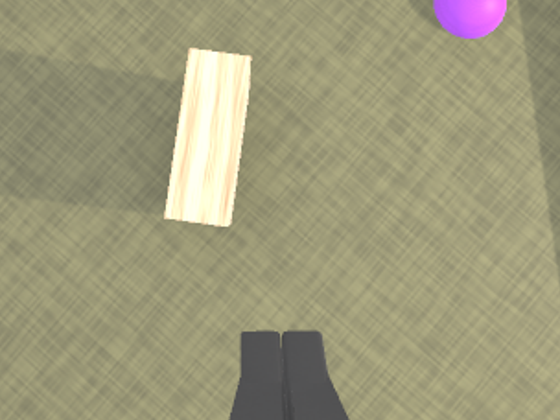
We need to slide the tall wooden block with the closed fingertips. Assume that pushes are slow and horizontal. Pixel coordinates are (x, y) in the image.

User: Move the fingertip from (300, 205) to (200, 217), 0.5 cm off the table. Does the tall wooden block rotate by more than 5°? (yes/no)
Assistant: yes
